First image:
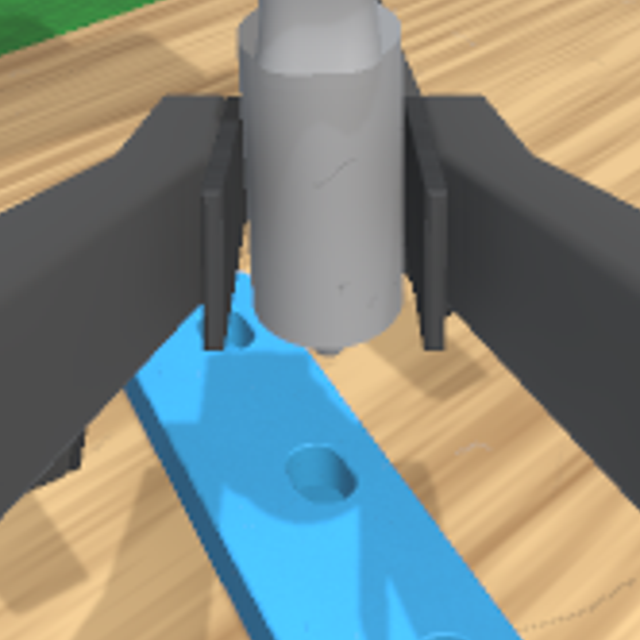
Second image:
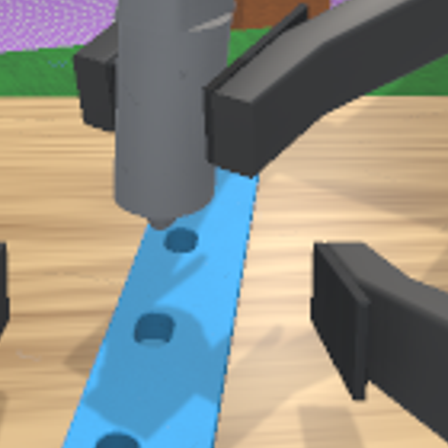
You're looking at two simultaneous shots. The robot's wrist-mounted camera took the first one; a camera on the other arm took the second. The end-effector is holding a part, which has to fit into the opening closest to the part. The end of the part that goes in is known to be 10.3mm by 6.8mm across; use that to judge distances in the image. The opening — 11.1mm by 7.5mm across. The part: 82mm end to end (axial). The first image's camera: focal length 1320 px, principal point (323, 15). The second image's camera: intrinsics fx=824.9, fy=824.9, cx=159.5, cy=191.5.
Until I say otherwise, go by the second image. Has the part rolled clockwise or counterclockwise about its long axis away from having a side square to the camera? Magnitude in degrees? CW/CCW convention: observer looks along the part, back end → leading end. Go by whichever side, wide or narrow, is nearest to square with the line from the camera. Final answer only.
33.2° clockwise
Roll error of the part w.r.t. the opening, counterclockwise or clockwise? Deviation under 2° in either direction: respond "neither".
clockwise
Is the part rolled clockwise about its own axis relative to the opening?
yes
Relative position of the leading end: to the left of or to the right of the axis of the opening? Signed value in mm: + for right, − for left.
0.3
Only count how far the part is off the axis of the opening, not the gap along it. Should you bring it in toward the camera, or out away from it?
In toward the camera
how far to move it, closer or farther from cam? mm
closer, 3.6 mm
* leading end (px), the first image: (329, 343)
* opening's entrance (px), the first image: (320, 472)
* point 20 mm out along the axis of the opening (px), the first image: (315, 345)
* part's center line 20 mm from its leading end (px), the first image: (324, 200)
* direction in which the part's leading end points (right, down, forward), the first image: [0.03, 0.92, 0.39]
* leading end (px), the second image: (162, 223)
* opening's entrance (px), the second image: (154, 328)
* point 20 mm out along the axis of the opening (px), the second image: (159, 245)
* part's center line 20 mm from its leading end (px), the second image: (168, 129)
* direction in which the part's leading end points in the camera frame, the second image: [-0.06, 0.87, 0.48]
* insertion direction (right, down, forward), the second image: [-0.06, 0.87, 0.48]
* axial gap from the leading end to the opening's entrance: 22.7 mm
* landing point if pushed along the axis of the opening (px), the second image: (156, 317)
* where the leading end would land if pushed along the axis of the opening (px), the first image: (334, 489)
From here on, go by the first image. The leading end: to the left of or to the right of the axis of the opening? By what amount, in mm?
1.7 mm right
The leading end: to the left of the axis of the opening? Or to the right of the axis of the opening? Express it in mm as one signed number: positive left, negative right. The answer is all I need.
-1.7
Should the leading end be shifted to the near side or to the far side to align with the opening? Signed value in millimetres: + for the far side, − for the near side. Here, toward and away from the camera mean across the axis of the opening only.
3.2
